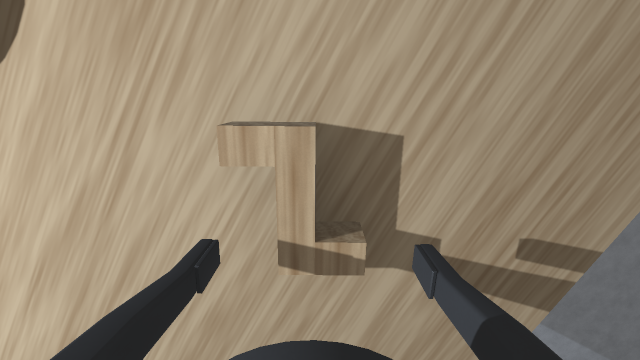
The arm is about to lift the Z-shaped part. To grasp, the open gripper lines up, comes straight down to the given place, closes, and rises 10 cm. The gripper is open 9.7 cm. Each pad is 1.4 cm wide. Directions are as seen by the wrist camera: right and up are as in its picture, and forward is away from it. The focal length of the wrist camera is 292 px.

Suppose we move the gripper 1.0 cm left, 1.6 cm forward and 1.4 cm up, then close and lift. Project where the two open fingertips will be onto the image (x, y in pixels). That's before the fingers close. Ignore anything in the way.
(211, 220) and (385, 224)

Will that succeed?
Yes

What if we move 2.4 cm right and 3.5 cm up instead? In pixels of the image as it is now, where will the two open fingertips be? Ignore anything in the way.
(267, 181) and (460, 186)

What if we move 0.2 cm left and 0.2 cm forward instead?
(217, 250) and (407, 254)

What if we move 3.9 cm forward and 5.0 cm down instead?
(240, 315) and (393, 319)
